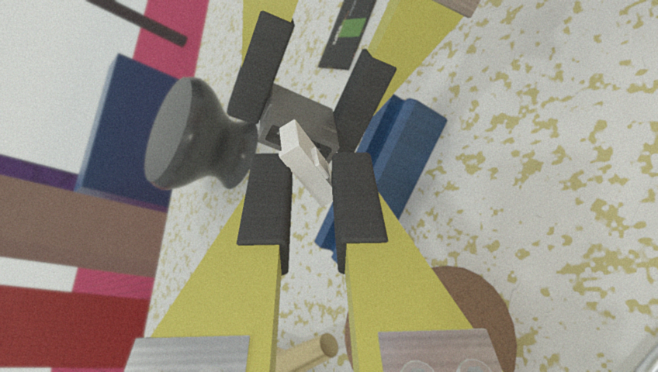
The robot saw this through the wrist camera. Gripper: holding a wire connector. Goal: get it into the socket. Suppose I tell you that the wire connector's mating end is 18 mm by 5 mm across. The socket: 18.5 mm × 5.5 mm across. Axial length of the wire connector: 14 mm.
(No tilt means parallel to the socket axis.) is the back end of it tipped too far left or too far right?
right

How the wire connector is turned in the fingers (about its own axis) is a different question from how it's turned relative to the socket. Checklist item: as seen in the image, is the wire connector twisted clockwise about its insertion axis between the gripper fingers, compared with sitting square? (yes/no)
No

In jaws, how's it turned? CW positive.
-31°

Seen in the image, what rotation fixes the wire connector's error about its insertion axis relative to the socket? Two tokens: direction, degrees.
anticlockwise 32

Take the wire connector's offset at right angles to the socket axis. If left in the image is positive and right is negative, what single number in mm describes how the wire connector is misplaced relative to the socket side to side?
-1.6 mm

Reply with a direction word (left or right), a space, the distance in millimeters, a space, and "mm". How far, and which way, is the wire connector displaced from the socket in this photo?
right 1.6 mm

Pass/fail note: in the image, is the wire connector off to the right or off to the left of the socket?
Off to the right

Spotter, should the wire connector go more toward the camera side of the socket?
No

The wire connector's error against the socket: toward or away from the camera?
Toward

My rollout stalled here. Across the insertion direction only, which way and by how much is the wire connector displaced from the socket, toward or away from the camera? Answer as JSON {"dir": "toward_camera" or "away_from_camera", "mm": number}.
{"dir": "toward_camera", "mm": 1.1}
